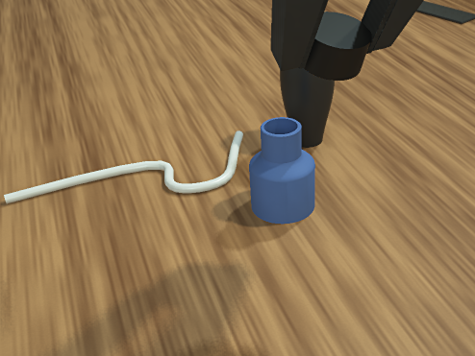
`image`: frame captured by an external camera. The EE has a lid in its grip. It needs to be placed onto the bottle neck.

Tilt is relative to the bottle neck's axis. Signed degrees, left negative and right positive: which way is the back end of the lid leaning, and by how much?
+13°
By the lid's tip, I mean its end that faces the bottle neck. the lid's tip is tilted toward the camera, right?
no
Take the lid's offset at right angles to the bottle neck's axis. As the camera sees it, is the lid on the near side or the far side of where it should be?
the near side
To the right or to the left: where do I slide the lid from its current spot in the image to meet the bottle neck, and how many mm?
To the left, 18 mm
